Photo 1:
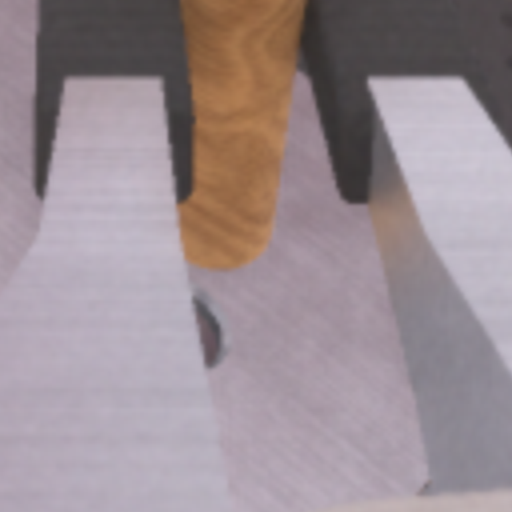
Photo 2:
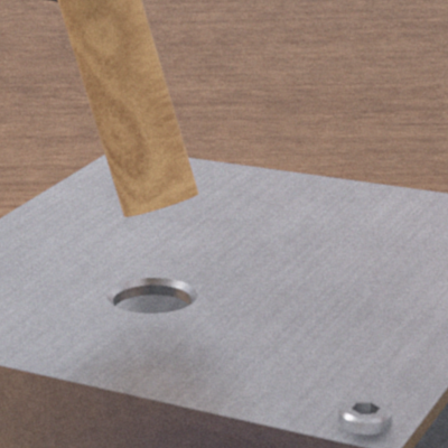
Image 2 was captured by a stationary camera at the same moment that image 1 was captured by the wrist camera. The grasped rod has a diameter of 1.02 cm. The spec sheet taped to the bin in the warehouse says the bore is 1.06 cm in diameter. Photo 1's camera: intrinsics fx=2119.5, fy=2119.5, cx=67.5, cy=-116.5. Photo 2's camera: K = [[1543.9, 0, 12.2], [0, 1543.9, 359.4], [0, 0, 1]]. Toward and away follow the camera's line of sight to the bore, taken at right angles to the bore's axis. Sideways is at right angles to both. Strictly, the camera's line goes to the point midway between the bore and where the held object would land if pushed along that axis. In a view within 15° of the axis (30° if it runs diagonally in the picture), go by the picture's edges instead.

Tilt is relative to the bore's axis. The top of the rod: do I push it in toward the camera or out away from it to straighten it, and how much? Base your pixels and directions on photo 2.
In toward the camera, 15 degrees
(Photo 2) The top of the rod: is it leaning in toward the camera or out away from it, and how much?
Out away from the camera, 15 degrees
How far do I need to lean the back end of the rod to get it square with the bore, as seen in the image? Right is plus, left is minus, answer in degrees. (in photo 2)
16°
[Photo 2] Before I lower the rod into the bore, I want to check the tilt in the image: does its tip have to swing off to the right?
No
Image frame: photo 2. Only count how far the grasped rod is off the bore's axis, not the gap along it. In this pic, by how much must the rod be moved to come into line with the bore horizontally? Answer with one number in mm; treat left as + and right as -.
+1.3 mm
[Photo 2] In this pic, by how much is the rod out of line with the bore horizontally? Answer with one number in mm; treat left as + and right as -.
-1.3 mm
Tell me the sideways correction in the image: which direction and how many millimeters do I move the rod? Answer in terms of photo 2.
Left, 1.3 mm
